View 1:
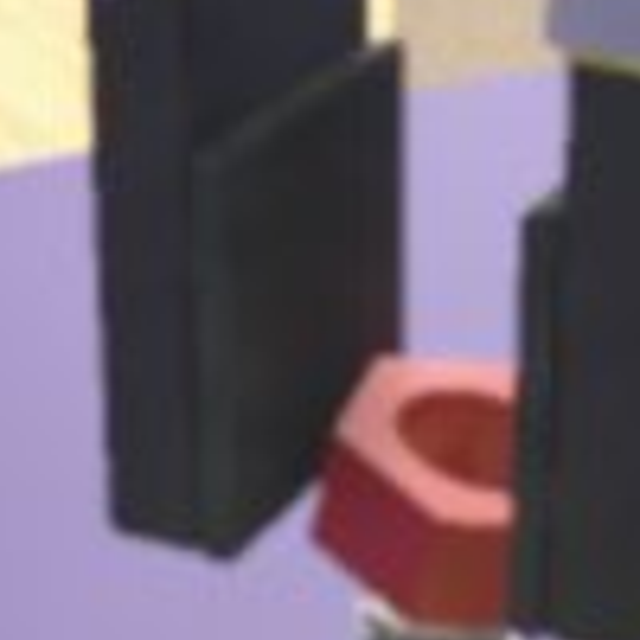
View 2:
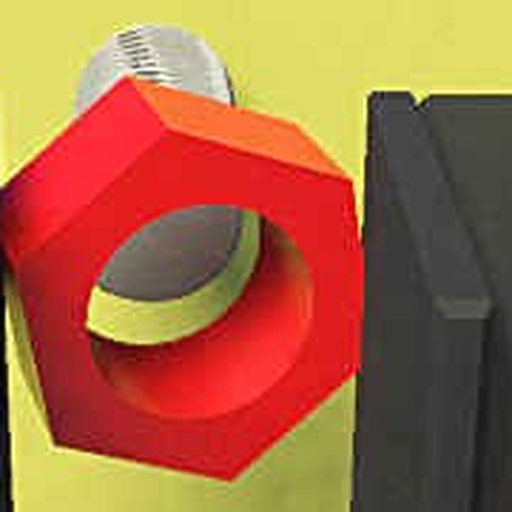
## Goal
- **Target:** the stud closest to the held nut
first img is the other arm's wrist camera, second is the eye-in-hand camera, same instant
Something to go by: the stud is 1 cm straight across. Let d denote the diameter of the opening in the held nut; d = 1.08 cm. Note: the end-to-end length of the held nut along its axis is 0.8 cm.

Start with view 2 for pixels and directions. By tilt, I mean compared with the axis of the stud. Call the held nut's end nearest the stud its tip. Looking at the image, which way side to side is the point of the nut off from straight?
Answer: Left
